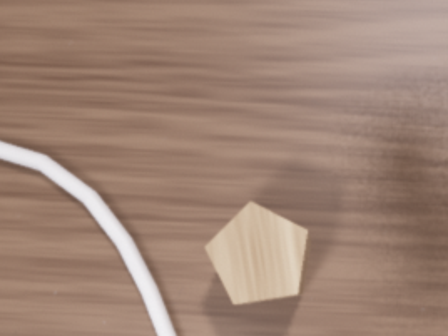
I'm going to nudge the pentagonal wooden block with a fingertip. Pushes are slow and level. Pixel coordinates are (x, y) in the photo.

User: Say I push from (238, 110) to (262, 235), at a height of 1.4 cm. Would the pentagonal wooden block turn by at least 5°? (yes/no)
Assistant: no
